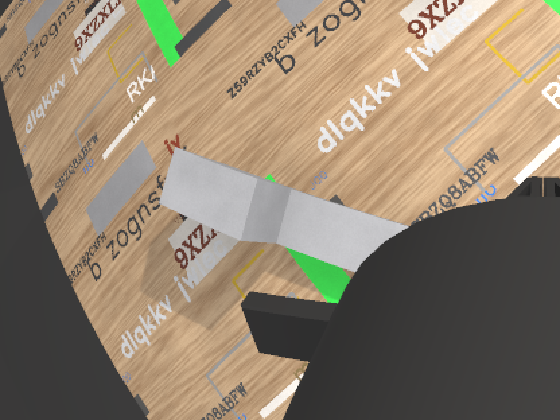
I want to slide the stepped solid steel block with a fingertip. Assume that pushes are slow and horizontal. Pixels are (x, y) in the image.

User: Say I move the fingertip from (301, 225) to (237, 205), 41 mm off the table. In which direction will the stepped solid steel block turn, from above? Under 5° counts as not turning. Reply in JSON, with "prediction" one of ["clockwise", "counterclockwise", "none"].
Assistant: {"prediction": "none"}

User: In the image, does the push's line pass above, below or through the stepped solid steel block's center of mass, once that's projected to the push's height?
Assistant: Through it

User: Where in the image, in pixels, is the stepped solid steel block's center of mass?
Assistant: (270, 211)

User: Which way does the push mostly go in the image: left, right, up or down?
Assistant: left
